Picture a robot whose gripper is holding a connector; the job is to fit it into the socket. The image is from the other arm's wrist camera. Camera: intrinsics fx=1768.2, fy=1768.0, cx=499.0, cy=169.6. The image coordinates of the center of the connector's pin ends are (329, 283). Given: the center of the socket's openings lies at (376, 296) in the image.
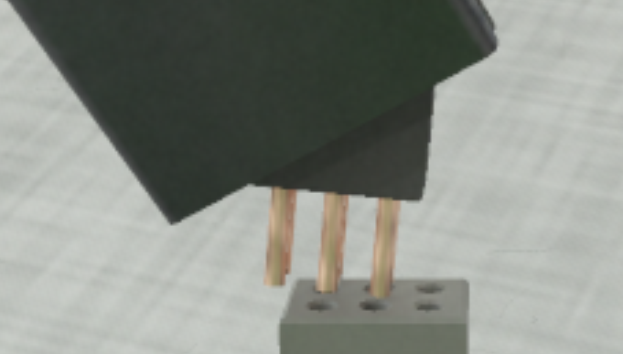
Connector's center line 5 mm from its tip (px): (335, 210)
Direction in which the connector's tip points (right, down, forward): [-0.10, 0.98, 0.18]
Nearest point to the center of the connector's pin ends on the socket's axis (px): (376, 286)
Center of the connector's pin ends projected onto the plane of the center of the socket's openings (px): (329, 293)
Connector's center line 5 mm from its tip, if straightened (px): (327, 211)
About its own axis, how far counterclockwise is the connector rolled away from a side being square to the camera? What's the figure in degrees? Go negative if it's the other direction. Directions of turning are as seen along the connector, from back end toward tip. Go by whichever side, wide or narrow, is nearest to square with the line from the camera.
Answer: -4
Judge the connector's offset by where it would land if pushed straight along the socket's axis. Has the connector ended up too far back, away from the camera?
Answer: Yes
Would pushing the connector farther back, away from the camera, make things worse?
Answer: Yes
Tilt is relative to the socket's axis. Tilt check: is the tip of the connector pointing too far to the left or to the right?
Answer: left
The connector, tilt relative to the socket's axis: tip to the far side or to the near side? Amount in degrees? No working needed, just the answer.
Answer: 4 degrees to the near side
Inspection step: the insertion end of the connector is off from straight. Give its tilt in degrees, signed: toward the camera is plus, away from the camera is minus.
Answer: 4°
